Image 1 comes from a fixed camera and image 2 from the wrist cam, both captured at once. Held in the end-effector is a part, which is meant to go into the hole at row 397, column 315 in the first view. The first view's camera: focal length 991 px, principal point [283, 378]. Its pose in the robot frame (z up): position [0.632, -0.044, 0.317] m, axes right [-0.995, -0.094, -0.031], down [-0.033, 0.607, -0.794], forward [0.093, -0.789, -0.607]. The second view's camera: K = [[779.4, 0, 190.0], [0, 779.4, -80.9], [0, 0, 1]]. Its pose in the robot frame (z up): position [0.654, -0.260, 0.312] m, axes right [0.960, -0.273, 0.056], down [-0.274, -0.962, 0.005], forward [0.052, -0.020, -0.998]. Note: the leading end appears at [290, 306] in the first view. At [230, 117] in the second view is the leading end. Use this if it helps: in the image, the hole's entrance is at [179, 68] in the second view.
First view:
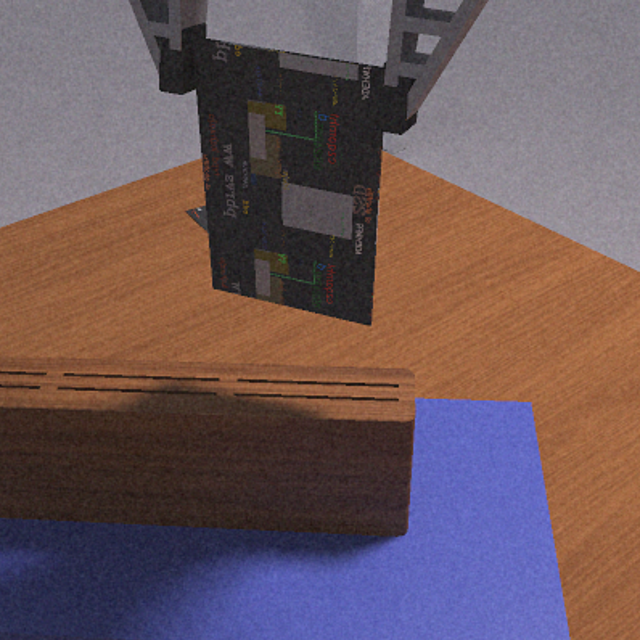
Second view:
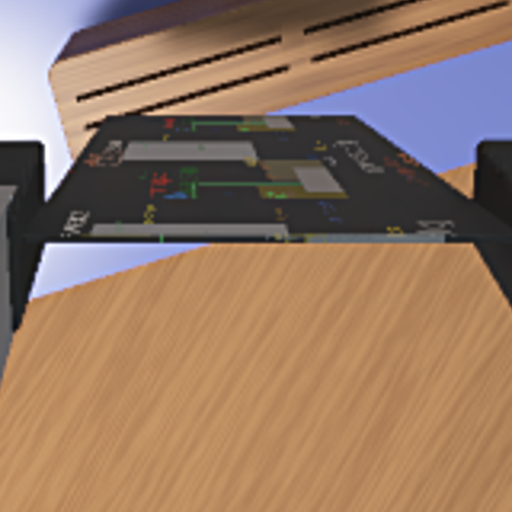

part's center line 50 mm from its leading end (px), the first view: [288, 171]
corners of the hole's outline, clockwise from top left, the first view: [236, 392], [396, 398], [396, 401], [235, 395]
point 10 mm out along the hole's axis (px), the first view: [315, 373]
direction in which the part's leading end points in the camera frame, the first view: [0.02, 0.72, 0.70]
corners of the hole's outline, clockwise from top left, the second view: [78, 95], [278, 36], [280, 42], [79, 101]
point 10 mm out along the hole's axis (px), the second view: [181, 76]
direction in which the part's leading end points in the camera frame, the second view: [0.00, 0.10, 1.00]
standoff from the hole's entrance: 31.0 mm
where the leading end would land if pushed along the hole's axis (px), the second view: [217, 86]
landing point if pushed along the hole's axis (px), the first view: [292, 383]
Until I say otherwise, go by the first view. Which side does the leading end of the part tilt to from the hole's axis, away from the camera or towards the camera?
away
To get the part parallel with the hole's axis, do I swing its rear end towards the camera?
no
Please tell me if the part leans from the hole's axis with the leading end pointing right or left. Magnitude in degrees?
left, 1°
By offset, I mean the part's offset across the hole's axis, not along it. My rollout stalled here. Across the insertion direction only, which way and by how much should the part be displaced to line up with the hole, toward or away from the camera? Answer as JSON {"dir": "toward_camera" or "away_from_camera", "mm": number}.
{"dir": "toward_camera", "mm": 7.8}
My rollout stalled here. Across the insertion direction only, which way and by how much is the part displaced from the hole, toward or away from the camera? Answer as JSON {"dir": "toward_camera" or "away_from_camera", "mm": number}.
{"dir": "away_from_camera", "mm": 7.8}
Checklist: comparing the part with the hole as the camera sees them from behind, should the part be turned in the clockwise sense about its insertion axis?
No
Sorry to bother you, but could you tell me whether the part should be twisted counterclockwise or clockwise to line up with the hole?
Counterclockwise
